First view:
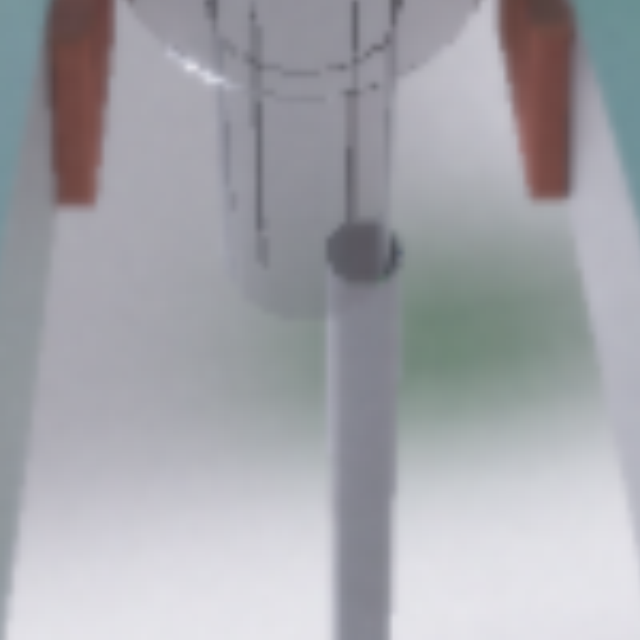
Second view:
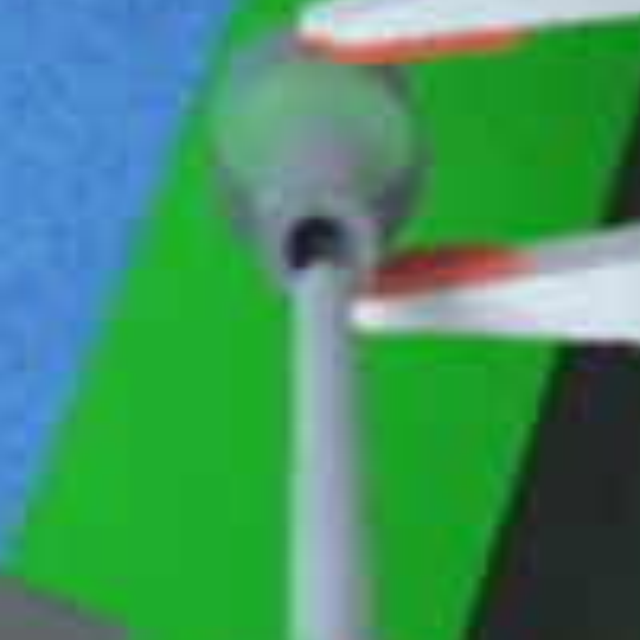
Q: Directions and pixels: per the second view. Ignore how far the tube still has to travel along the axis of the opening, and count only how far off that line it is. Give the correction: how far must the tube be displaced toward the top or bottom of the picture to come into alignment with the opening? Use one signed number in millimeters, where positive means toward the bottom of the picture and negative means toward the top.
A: -4 mm
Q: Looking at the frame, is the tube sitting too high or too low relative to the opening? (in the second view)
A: Too low
